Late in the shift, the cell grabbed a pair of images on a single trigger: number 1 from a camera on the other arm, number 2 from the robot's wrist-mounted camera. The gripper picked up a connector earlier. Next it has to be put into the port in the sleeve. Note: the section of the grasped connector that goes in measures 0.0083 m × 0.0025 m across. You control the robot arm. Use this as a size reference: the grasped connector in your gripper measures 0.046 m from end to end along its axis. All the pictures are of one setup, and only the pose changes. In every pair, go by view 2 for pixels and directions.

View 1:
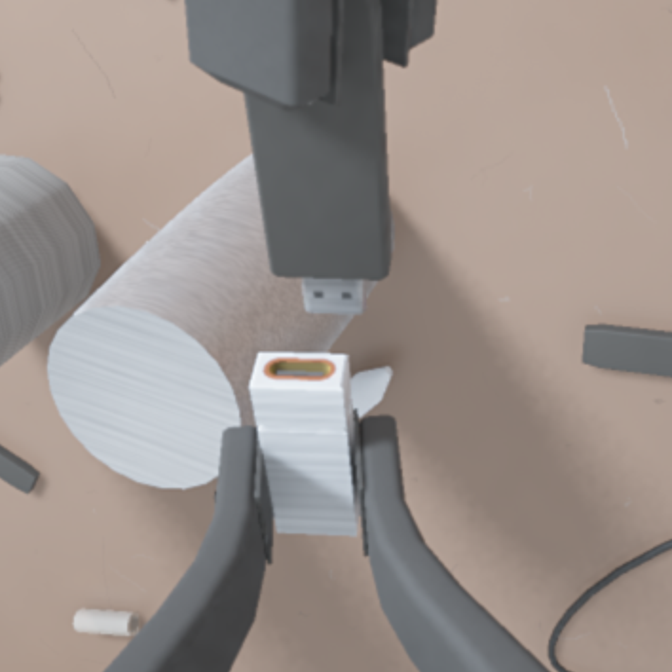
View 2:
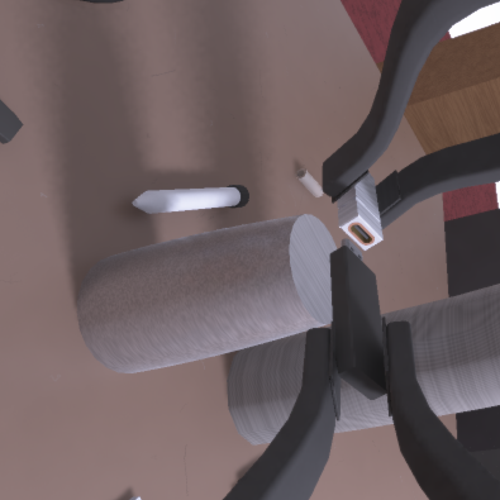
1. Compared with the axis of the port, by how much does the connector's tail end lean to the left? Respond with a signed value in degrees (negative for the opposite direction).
0
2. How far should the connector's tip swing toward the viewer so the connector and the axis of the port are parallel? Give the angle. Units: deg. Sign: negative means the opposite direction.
0
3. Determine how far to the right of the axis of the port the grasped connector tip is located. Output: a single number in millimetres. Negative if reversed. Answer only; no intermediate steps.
-3.2
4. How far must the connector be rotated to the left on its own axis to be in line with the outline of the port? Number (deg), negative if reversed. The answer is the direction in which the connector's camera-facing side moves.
1
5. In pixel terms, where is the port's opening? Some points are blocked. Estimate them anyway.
(361, 233)

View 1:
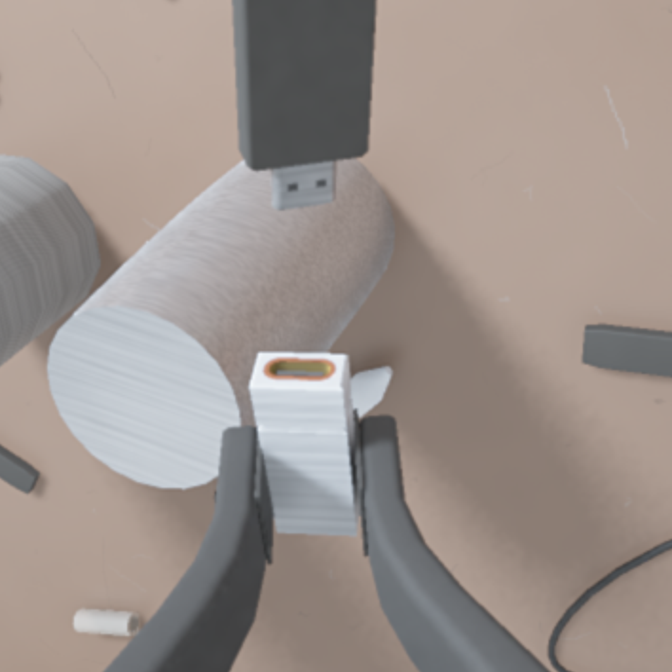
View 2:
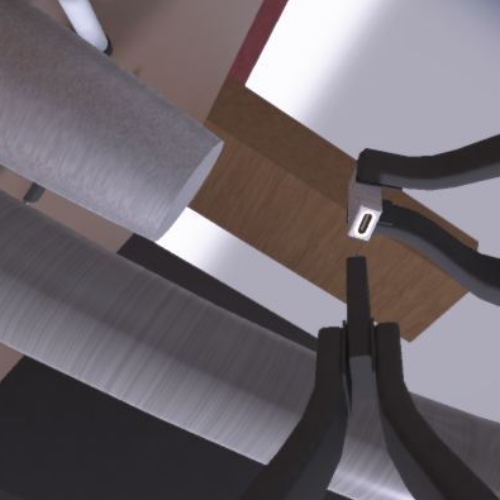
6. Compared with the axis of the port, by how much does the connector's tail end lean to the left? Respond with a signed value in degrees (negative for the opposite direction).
-1
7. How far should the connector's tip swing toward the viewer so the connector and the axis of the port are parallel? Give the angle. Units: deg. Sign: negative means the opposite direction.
6
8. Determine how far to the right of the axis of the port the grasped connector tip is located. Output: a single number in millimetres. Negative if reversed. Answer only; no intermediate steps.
-2.4
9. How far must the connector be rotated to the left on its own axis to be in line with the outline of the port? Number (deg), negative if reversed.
-25
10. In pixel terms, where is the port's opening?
(364, 223)

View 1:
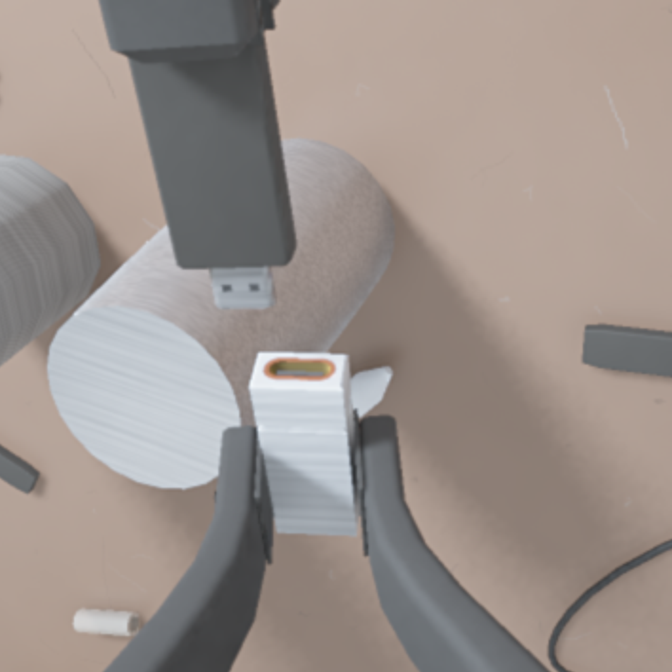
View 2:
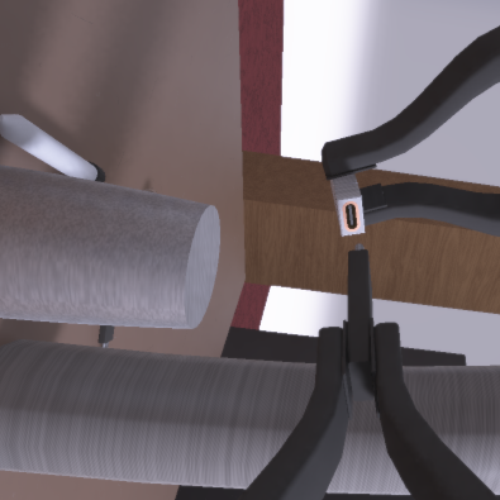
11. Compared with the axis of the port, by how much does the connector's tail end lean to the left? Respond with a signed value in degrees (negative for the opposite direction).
8
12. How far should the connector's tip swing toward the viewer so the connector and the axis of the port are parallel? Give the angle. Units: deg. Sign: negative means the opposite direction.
-2
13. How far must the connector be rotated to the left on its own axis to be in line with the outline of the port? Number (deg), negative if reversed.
0
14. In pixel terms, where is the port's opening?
(351, 216)

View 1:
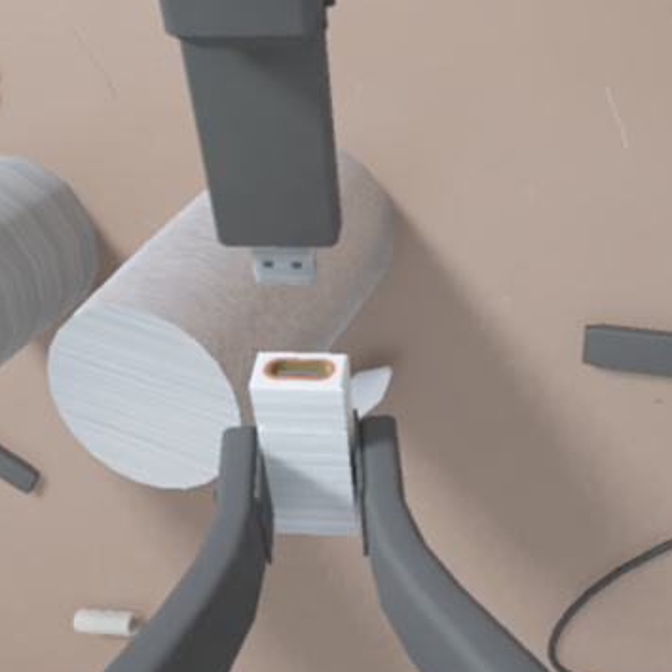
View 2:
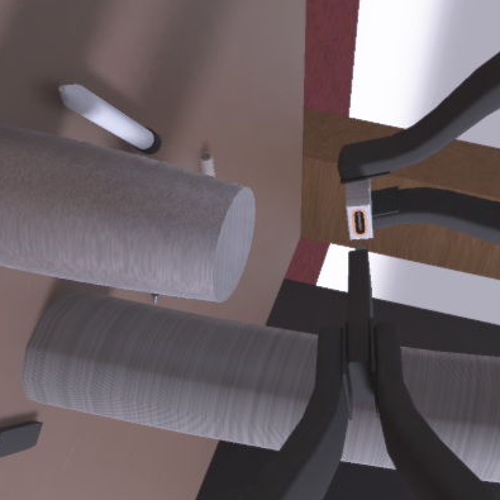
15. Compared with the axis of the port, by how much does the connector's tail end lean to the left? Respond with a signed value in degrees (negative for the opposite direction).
0
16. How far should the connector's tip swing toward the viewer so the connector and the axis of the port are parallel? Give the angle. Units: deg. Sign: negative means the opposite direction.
0
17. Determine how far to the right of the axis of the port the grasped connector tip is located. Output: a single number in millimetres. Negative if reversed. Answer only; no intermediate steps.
0.0
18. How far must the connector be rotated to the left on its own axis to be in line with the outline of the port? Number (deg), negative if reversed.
0
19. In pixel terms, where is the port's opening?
(359, 222)

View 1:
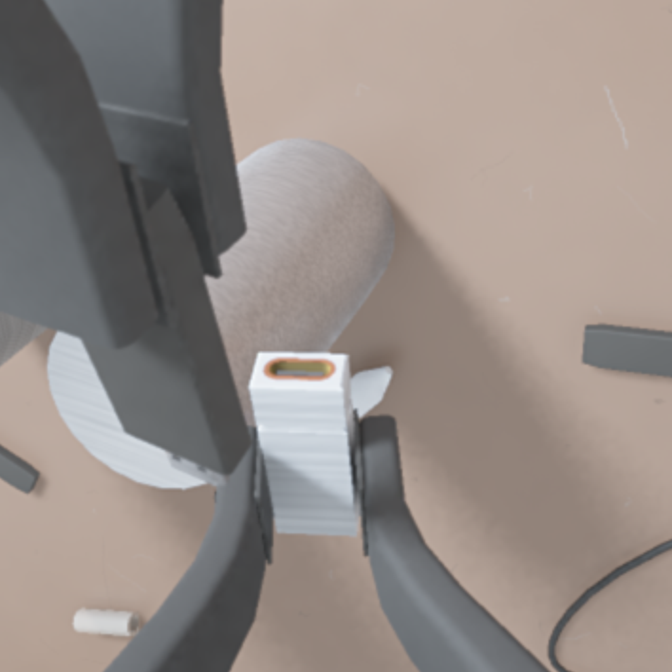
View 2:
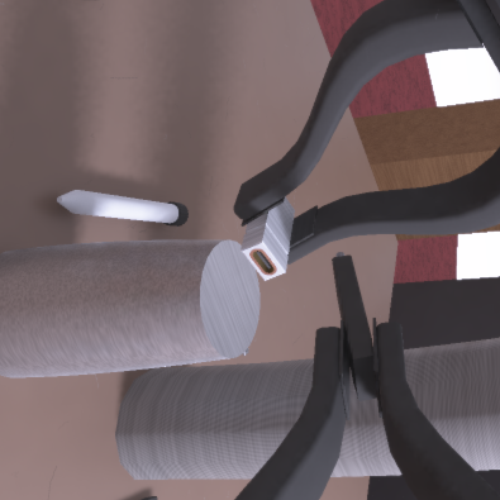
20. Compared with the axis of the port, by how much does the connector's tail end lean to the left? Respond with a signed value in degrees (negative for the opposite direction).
-7
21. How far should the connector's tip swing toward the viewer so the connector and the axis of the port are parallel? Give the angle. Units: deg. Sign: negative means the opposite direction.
5
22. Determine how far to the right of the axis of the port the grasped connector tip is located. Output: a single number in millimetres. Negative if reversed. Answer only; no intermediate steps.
22.0
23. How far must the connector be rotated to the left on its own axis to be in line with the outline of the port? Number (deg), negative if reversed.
21
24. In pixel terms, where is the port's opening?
(263, 262)

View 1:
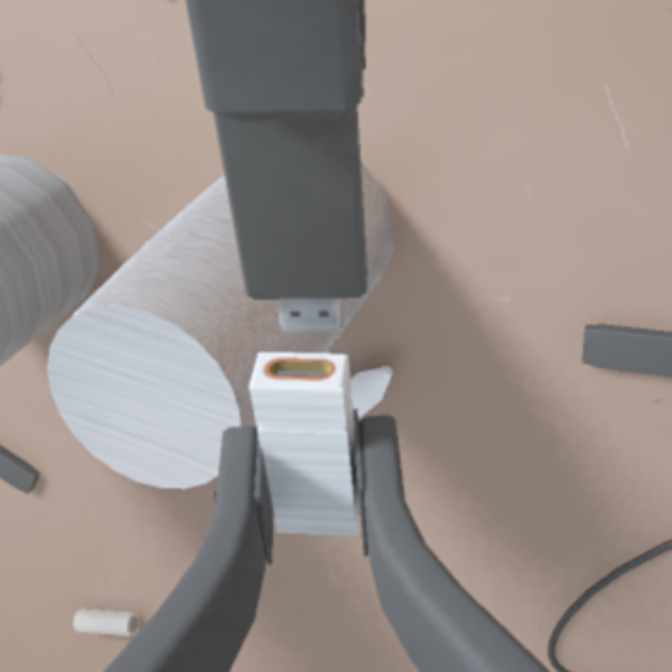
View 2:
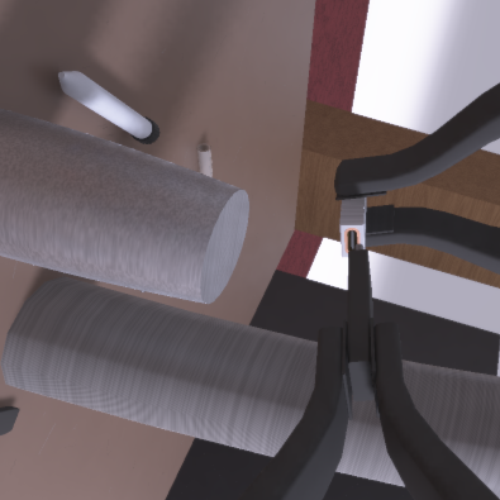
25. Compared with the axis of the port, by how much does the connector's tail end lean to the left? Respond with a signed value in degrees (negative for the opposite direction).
-2
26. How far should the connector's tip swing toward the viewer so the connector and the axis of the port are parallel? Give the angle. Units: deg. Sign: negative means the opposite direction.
1
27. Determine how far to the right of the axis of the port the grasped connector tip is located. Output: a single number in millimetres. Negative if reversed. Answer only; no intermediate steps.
2.4
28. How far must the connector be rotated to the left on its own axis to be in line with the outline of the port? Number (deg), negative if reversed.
-4
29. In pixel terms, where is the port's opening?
(352, 241)
